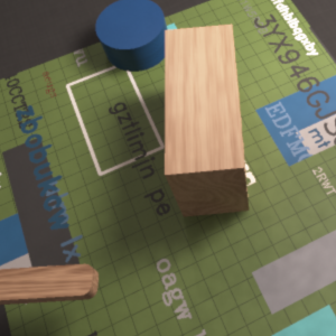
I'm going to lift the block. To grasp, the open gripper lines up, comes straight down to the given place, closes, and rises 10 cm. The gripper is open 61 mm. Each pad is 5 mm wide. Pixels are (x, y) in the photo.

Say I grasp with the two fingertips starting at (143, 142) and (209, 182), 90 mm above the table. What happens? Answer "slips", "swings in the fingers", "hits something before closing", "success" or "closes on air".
closes on air
